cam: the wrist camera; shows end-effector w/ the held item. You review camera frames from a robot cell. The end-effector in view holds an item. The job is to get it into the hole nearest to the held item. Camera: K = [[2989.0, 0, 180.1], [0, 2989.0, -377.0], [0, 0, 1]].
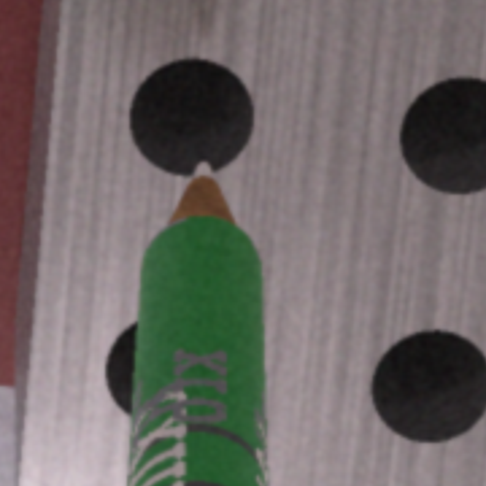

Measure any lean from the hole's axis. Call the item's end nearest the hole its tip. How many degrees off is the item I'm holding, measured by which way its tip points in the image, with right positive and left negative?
4°

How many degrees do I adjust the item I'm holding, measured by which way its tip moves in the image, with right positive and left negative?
-4°

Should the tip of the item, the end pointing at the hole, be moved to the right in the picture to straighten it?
No
